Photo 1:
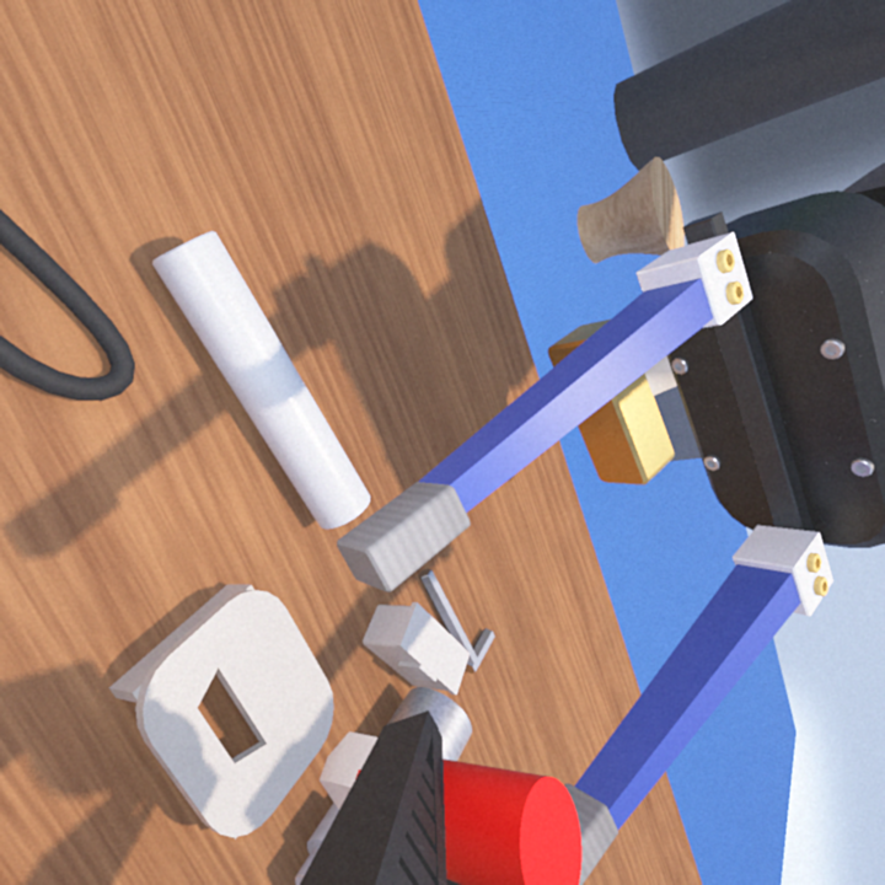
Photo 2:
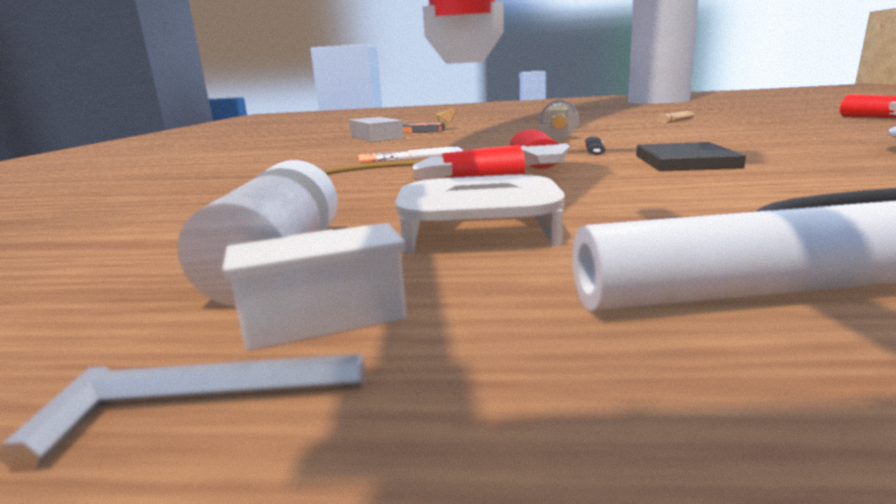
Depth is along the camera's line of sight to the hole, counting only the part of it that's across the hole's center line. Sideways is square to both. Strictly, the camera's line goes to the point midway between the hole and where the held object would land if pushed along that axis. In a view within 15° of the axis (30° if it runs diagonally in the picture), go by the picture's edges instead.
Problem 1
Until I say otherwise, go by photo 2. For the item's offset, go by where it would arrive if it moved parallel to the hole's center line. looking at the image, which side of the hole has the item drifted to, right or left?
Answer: left
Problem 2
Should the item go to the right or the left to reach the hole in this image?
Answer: The right
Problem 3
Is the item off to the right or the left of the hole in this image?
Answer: The left
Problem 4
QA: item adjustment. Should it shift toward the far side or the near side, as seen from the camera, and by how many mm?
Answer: Near side, 5 mm
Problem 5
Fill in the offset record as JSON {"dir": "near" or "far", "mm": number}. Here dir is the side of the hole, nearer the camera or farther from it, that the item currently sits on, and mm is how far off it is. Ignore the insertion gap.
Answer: {"dir": "far", "mm": 5}
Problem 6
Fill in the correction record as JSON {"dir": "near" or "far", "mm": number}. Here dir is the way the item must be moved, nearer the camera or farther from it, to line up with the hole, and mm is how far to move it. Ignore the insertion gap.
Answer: {"dir": "near", "mm": 5}
